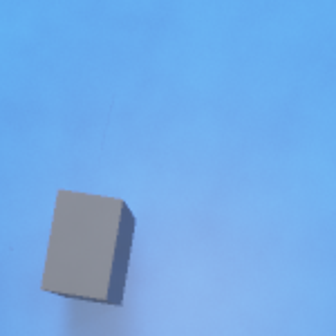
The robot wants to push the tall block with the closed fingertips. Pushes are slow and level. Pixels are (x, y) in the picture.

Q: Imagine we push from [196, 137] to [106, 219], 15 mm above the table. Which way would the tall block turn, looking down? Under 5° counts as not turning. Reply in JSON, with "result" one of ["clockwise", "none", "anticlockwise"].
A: {"result": "anticlockwise"}
